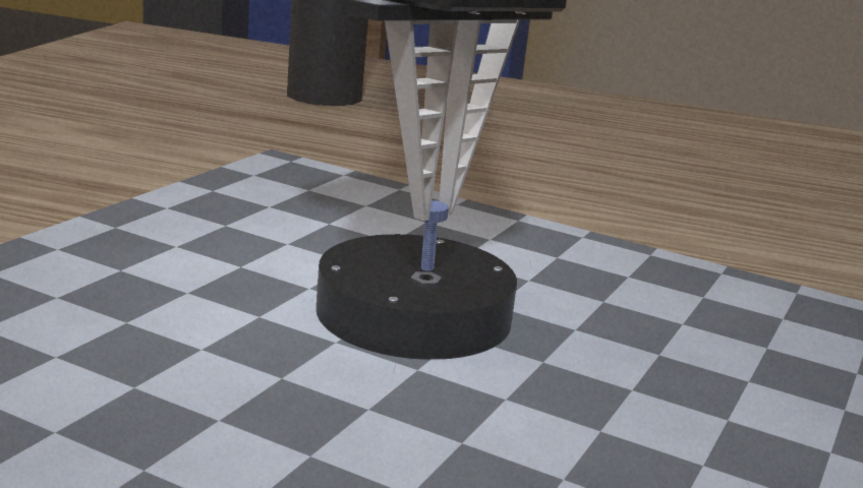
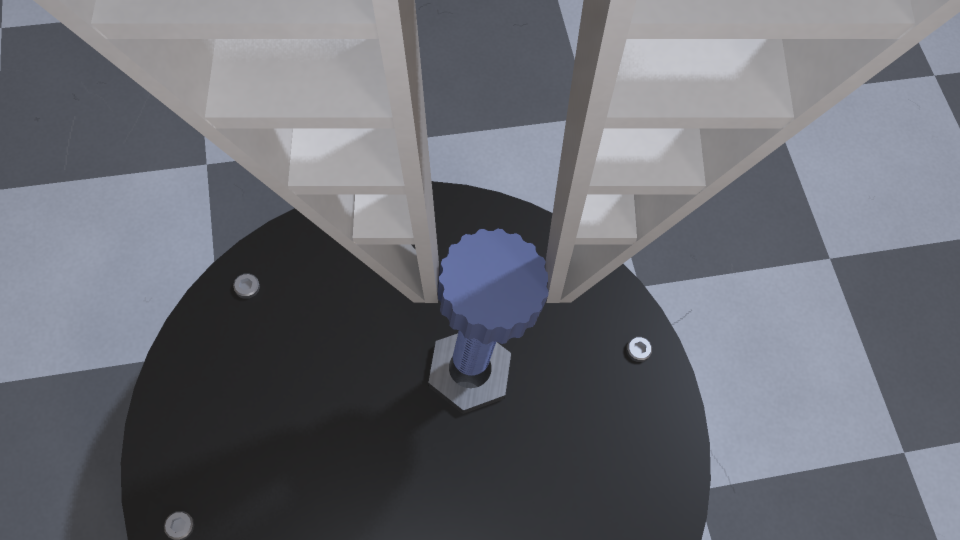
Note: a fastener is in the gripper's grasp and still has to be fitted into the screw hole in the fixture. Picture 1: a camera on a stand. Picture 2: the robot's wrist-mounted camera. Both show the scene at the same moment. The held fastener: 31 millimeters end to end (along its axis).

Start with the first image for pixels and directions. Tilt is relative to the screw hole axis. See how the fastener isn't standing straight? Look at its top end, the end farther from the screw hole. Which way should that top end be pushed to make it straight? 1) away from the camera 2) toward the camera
1
